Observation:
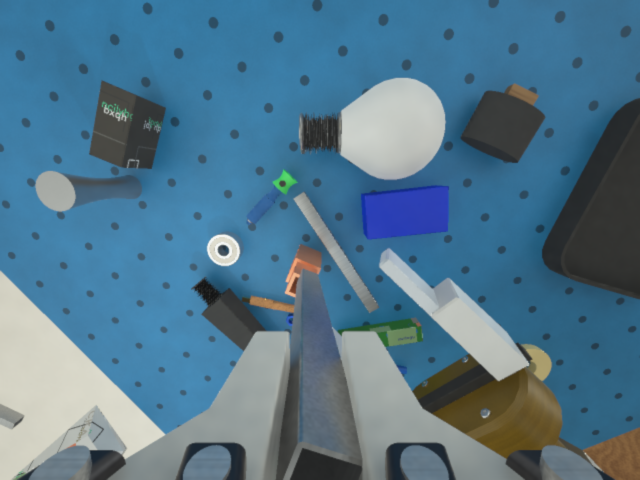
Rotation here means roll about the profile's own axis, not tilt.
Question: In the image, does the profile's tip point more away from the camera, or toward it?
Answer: away

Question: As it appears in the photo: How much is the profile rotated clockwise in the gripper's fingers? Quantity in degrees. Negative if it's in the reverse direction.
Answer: +20.9

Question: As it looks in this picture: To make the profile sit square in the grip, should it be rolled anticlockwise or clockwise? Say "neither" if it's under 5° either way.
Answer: anticlockwise

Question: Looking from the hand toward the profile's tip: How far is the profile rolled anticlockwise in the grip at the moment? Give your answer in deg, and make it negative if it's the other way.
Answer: -20.9
